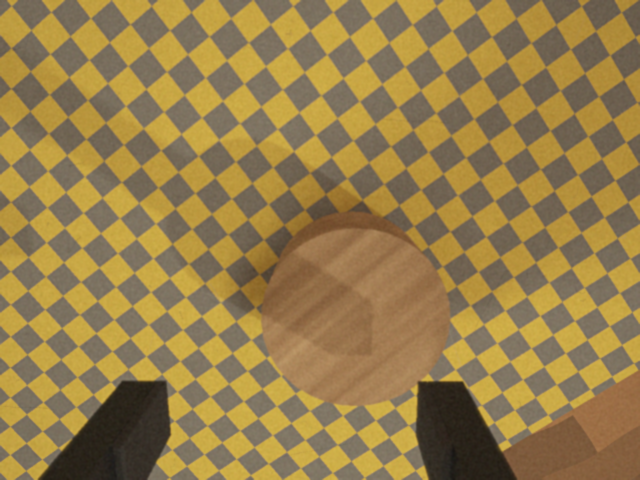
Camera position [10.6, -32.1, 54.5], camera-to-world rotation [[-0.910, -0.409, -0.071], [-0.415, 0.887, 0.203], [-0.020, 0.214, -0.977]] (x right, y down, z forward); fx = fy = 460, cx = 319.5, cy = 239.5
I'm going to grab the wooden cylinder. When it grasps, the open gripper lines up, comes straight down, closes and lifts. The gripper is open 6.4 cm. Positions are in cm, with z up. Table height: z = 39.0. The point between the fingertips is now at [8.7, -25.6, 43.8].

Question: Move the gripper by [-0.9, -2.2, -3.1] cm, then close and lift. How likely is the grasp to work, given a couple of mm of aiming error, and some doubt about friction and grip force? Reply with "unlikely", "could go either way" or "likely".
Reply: likely
